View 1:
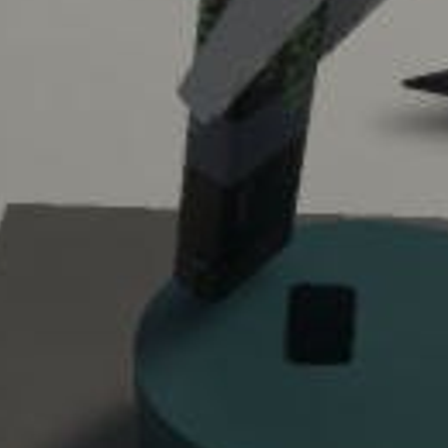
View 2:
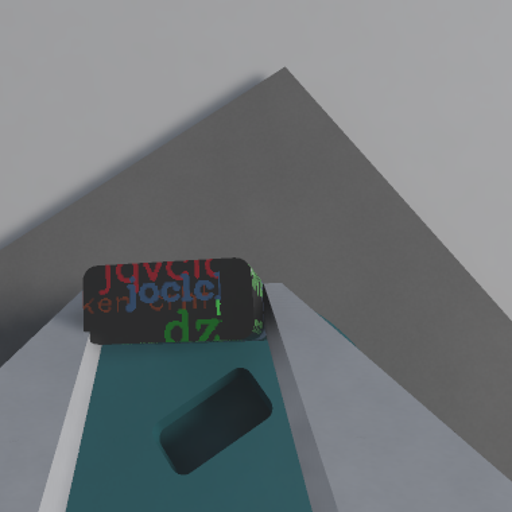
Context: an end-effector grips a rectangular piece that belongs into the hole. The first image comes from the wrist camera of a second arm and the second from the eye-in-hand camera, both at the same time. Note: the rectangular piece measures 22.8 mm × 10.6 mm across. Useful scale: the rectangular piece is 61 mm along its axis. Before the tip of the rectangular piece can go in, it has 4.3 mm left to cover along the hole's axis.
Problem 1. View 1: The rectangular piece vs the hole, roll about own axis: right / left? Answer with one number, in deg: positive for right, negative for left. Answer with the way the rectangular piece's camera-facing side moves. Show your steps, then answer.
Across its tip, its midline runs from [209, 242] to [256, 271]
Matched to the hole, that would run from [202, 253] to [263, 261]
So it's rolled about 33° left
Final answer: -33
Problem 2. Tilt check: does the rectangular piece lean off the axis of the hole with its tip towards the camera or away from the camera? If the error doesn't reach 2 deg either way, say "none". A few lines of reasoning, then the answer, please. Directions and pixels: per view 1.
Tip at [233, 257]
30 mm back along its center line: [249, 126]
If it were straight, that would be at [230, 105]
The difference has a component of 16.5 px towards the camera
At about 2.96 px/mm, that's 16.5 / 2.96 = 5.6 mm
Its top leans asin(5.6 / 30) = 11° that way, so its tip points away from the camera
Final answer: away
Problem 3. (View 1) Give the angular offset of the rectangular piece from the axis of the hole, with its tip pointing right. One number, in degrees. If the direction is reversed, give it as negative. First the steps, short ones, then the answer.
Tip at [233, 257]
30 mm back along its center line: [249, 126]
If it were straight, that would be at [230, 105]
The difference has a component of 19.3 px right
At about 6.06 px/mm, that's 19.3 / 6.06 = 3.2 mm
Its top leans asin(3.2 / 30) = 6° that way, so its tip points left
Final answer: -6
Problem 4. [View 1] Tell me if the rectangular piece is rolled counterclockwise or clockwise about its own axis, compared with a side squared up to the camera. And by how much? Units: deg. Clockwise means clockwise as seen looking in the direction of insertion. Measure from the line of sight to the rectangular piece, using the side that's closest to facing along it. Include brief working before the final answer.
Across its tip, its midline runs from [209, 242] to [256, 271]
Square to the camera, that would run from [202, 253] to [263, 260]
So it's rolled about 33° clockwise
Final answer: clockwise, 33 deg
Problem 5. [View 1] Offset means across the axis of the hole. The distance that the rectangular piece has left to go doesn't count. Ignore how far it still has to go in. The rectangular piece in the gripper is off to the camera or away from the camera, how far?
Away from the camera, 14.1 mm.
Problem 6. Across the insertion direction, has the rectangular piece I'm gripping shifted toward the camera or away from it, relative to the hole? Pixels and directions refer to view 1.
It has shifted away from the camera.
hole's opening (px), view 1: [320, 323]
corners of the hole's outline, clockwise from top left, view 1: [290, 282], [357, 285], [352, 366], [280, 363]
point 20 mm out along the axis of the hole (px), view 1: [321, 223]
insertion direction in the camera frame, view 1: [0.01, 0.83, 0.55]
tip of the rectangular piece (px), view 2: [218, 316]
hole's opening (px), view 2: [212, 420]
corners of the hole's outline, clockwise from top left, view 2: [147, 428], [243, 362], [278, 411], [179, 480]
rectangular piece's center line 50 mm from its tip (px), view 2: [179, 305]
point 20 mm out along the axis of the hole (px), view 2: [207, 407]
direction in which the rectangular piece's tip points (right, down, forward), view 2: [0.21, 0.19, 0.96]
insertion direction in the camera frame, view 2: [0.13, 0.39, 0.91]
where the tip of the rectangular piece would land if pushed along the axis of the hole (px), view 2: [219, 320]
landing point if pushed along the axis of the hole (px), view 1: [233, 277]
